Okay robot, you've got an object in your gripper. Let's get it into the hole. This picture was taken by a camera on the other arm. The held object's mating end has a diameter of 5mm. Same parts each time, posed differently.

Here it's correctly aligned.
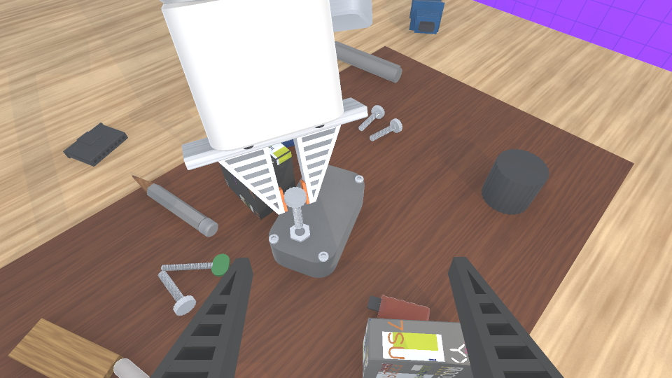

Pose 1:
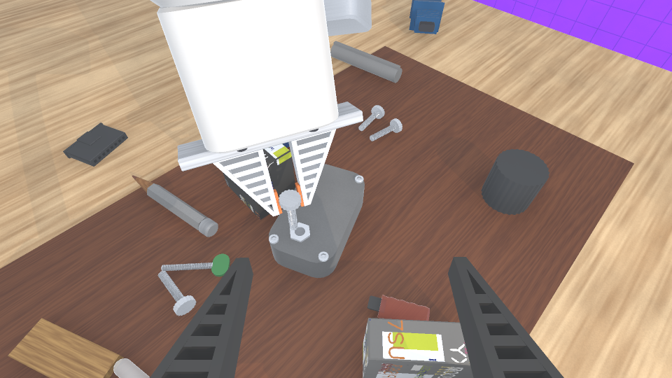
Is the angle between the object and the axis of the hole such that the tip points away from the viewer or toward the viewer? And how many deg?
Away, 2°
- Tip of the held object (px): (293, 226)
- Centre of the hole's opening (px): (299, 231)
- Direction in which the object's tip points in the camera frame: [-0.02, 0.61, 0.79]

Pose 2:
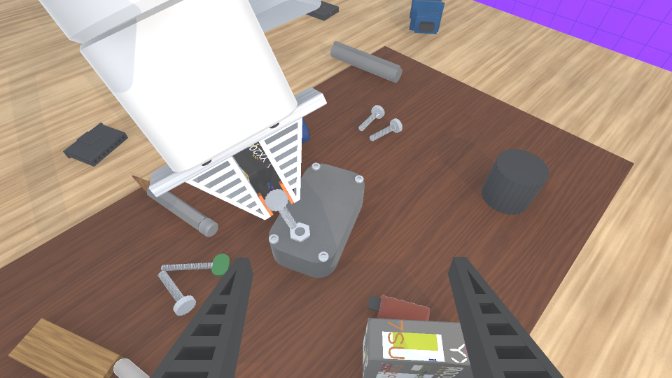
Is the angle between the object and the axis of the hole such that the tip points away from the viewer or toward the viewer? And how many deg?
0°
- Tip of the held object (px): (293, 225)
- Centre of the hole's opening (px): (299, 231)
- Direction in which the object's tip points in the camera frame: [0.22, 0.58, 0.79]

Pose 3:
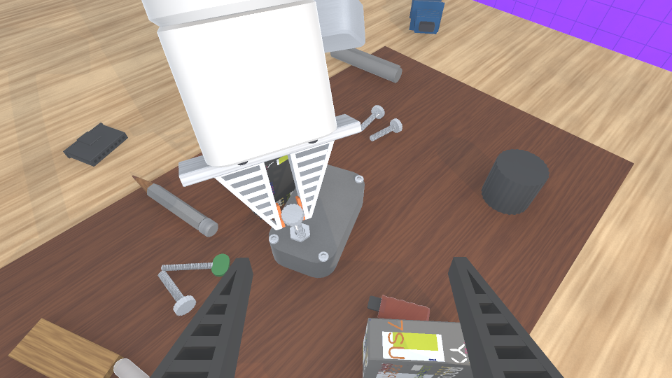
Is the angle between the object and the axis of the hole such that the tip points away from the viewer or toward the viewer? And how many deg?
Away, 7°
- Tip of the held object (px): (301, 235)
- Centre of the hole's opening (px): (299, 231)
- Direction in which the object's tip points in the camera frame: [0.10, 0.51, 0.86]
